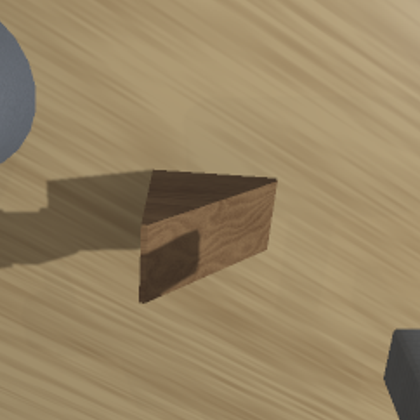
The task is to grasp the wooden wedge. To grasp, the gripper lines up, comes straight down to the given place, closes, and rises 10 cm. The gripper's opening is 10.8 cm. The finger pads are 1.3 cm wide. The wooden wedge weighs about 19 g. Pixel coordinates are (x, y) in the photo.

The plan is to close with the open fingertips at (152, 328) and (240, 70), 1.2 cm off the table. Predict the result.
It's held firmly, and lifts cleanly.
